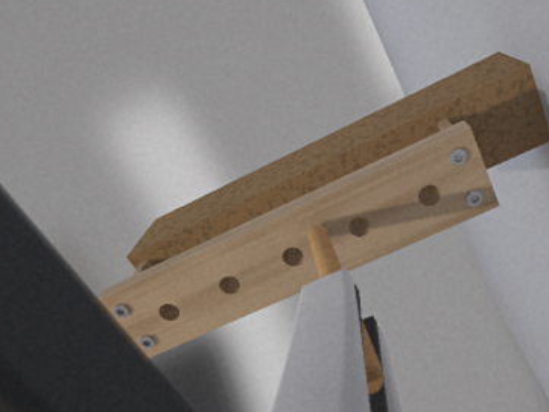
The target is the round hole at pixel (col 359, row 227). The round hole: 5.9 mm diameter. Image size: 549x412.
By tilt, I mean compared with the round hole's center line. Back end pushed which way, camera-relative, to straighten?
Away from the camera.
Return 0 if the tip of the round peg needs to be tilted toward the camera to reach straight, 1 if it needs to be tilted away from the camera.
0
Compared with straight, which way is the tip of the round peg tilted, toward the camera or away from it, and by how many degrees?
Away from the camera, 6°
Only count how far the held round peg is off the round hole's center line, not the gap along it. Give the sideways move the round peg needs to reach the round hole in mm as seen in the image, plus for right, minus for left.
+11 mm
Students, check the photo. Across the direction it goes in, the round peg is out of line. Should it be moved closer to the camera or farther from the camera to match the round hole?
Closer
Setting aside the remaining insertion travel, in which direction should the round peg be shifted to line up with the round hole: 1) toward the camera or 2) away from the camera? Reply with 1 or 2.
1
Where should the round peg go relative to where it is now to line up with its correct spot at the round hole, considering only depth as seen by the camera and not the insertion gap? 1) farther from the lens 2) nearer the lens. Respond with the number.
2
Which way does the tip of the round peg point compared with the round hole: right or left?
Left
